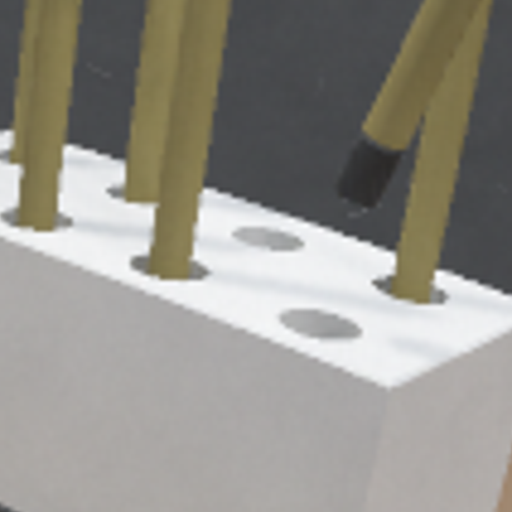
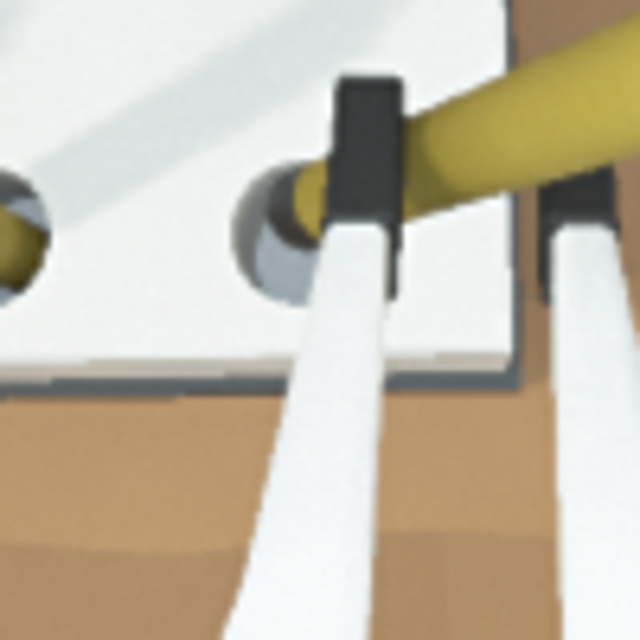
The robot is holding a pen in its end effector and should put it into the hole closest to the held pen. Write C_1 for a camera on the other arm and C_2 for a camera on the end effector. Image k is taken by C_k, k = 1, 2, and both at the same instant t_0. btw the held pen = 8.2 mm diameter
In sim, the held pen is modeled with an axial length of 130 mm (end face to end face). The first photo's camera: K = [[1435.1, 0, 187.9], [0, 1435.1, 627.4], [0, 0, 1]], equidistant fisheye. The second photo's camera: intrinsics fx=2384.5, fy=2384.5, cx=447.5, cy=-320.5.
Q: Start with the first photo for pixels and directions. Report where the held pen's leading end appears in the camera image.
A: (354, 199)

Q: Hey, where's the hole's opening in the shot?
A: (320, 324)

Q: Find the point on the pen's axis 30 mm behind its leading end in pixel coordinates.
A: (426, 53)

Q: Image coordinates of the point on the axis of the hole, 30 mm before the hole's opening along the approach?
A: (349, 167)

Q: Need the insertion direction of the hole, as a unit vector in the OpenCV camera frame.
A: [-0.14, 0.83, 0.54]

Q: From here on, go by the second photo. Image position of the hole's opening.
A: (301, 232)

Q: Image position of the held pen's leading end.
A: (305, 209)

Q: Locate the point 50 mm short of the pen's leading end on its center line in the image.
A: (447, 156)

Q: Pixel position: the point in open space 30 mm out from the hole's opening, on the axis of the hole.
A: (280, 204)

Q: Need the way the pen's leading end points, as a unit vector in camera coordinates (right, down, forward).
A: [-0.28, 0.29, 0.92]

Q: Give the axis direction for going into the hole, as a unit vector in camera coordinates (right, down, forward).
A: [0.01, 0.31, 0.95]

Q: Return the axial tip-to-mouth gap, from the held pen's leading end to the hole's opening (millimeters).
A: 24.8 mm

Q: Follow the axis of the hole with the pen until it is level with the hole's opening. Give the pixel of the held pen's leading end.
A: (320, 232)

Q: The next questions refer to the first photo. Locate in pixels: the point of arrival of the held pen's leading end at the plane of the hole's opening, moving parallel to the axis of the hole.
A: (329, 328)

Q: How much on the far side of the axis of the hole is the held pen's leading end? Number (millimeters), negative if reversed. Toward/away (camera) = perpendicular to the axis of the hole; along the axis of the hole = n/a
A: -1.0

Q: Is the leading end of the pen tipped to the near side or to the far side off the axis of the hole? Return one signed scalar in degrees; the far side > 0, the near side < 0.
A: +9

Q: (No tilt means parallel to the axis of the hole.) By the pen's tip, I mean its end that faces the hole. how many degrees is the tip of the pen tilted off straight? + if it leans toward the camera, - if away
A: -9°

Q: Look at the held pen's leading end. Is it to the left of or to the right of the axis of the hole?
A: right

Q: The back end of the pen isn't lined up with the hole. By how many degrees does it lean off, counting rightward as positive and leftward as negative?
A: +14°
